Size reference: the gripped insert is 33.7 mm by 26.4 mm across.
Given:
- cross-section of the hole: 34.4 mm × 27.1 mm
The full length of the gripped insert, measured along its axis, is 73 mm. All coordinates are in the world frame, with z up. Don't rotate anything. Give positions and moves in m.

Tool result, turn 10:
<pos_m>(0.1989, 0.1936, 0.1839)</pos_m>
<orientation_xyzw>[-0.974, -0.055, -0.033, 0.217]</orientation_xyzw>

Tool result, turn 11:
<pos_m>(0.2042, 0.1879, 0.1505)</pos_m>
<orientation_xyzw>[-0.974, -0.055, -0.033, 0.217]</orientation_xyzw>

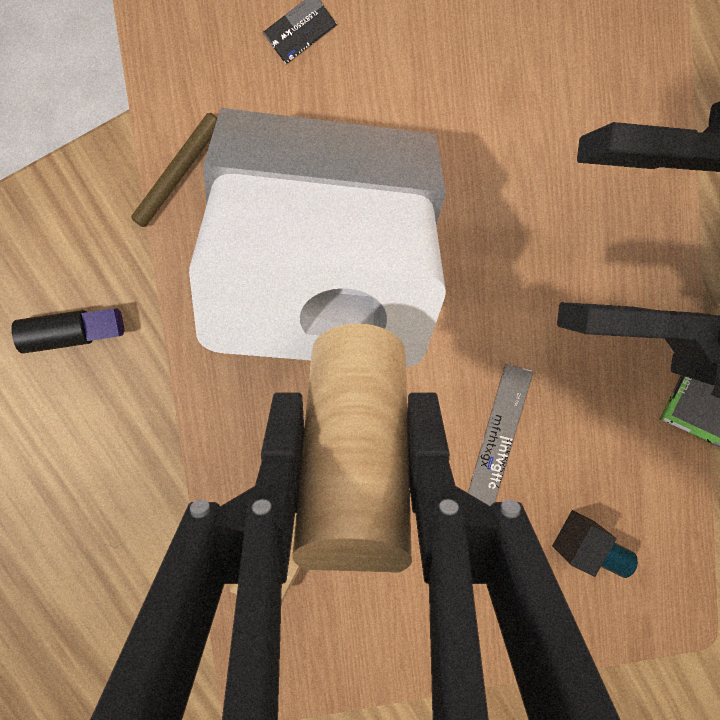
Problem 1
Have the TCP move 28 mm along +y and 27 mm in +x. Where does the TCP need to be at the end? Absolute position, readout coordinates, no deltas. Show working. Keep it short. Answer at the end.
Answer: Now at (0.2042, 0.1879, 0.1505)
Move by (0.0270, 0.0280, 0.0000)
x: 0.2042 + 0.0270 = 0.2312
y: 0.1879 + 0.0280 = 0.2159
z: 0.1505 + 0.0000 = 0.1505
=> (0.2312, 0.2159, 0.1505)

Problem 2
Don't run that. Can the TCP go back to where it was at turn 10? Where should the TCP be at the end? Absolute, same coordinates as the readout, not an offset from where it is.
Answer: (0.1989, 0.1936, 0.1839)

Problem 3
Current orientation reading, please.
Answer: [-0.974, -0.055, -0.033, 0.217]
